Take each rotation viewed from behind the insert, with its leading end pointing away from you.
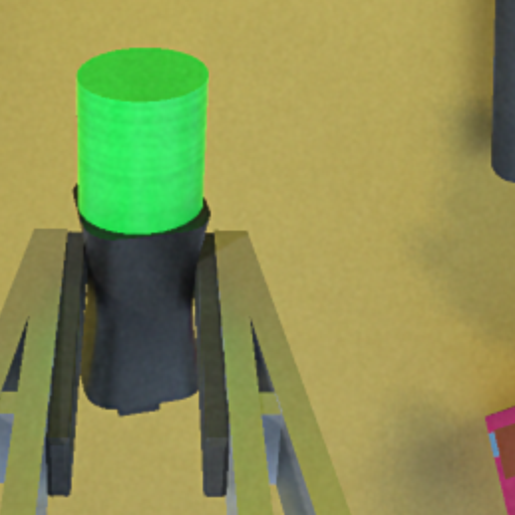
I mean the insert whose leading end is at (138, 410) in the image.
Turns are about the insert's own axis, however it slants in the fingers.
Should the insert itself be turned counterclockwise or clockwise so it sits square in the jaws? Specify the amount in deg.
clockwise, 13.0°
